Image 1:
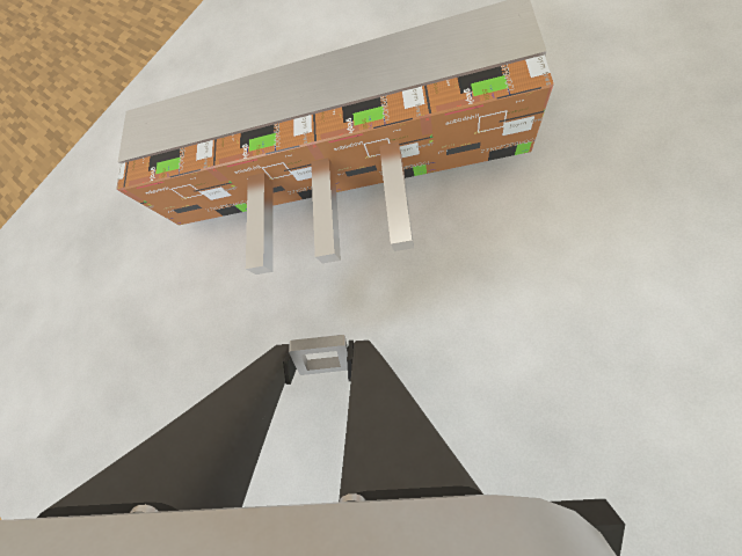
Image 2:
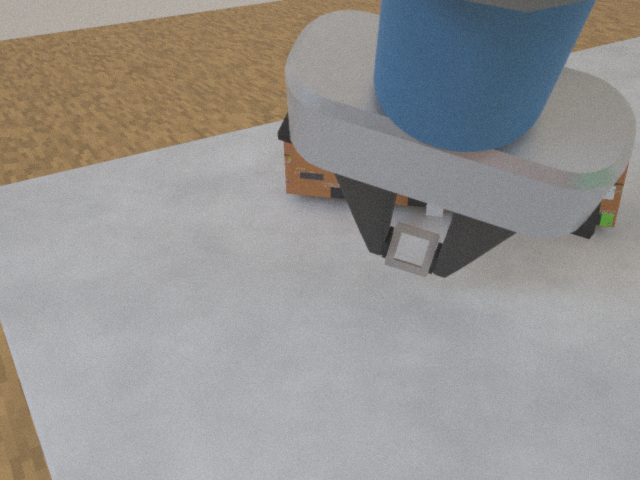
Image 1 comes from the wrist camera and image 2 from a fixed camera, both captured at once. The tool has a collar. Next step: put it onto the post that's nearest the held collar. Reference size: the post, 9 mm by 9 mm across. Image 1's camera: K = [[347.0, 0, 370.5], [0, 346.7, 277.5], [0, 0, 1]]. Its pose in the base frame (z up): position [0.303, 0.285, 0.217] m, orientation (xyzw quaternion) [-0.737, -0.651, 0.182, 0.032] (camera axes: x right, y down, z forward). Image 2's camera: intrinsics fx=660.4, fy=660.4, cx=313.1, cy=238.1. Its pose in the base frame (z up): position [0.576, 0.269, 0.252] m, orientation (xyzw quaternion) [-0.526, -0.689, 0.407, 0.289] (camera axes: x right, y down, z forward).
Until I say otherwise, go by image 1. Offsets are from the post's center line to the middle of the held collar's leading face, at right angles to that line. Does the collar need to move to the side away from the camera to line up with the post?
No

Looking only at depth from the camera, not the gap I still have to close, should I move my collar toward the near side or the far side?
Toward the near side.

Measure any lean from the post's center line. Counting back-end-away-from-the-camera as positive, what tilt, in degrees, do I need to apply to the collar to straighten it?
22 degrees

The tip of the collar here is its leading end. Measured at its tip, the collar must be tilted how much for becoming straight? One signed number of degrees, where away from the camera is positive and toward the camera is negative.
-22°

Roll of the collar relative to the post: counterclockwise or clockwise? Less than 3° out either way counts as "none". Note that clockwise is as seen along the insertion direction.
clockwise

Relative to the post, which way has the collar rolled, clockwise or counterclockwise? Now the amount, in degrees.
clockwise, 13°

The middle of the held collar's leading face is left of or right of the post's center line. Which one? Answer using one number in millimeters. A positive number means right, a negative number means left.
-4.8

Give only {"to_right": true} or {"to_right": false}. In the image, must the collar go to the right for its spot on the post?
{"to_right": true}

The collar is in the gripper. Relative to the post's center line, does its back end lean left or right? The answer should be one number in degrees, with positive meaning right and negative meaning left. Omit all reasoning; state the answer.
-1
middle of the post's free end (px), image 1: (328,258)
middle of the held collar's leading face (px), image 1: (321,350)
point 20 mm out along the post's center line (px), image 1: (330,301)
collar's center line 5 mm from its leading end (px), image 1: (321,360)
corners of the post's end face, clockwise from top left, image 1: (314,256), (334,253), (340,260), (322,263)
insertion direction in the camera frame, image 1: [-0.09, -0.95, 0.31]
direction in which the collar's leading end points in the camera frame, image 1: [-0.10, -0.77, 0.64]
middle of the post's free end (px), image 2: (434,208)
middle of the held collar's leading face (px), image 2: (411,248)
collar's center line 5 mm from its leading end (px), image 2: (411,250)
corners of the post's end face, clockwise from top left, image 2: (427,200), (443,202), (442,216), (426,215)
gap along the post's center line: 39.6 mm
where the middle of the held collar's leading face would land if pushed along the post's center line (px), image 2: (422,213)
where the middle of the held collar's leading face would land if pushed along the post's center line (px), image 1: (317,263)

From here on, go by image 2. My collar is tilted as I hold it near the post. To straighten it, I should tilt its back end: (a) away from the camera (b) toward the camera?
a
